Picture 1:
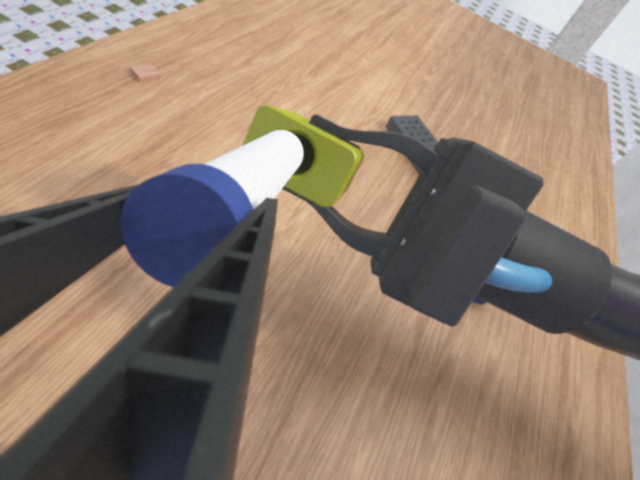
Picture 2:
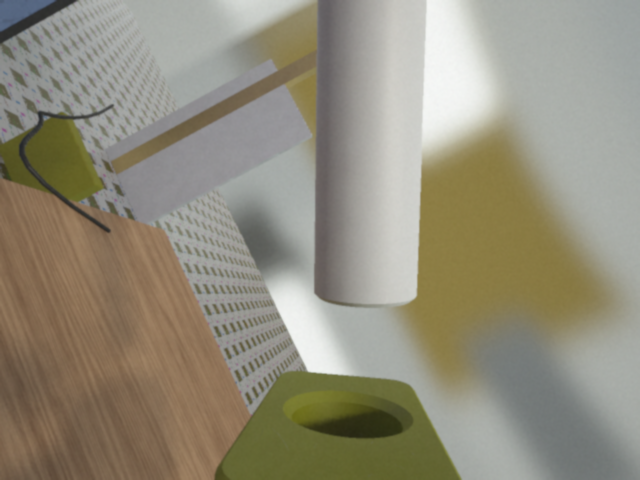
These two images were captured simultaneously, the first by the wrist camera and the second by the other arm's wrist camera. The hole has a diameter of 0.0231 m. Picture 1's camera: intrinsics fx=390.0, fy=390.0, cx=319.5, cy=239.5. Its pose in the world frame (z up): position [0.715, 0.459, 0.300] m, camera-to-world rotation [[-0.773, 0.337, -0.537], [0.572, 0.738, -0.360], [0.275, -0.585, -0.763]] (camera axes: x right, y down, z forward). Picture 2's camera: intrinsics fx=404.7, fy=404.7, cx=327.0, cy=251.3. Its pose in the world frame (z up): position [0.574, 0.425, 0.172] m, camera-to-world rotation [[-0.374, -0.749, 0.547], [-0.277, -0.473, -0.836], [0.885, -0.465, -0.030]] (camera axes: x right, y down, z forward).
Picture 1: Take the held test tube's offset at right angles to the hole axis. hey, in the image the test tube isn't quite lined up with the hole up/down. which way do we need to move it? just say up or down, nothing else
down
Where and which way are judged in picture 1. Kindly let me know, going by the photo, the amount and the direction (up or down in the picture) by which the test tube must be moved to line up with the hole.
Down, 2.0 mm
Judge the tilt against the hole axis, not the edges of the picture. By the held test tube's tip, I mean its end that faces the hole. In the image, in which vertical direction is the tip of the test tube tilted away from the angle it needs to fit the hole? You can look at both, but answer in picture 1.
Up
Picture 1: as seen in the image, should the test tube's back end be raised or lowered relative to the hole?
it should be raised.
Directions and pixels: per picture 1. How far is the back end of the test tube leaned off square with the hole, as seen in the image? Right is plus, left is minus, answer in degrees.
6°
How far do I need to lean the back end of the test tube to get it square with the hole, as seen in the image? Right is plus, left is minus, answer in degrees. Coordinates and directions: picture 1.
-6°
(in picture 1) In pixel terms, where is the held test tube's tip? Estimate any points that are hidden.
(281,152)
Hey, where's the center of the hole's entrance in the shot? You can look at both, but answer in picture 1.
(293,154)
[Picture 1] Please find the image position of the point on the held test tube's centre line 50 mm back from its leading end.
(258,171)
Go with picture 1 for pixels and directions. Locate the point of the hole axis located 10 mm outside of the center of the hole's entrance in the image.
(289,155)
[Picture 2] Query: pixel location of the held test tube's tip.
(364,297)
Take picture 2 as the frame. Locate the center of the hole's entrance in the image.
(347,410)
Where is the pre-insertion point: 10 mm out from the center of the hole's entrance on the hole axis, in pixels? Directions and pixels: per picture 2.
(351,362)
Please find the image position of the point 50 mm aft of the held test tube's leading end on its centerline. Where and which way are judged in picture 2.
(370,53)
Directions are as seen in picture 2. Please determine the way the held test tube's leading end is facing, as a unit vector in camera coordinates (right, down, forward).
[-0.01, 1.00, 0.10]
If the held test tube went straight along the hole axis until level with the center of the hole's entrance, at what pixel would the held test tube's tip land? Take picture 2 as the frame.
(356,410)
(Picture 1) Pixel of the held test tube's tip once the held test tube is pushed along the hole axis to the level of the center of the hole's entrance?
(293,151)
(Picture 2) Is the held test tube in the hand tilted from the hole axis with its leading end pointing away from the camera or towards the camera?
away
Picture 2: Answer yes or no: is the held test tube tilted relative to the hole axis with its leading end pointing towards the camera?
no
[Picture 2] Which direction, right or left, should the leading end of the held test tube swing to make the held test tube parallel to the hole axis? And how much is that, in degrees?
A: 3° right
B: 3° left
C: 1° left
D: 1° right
B
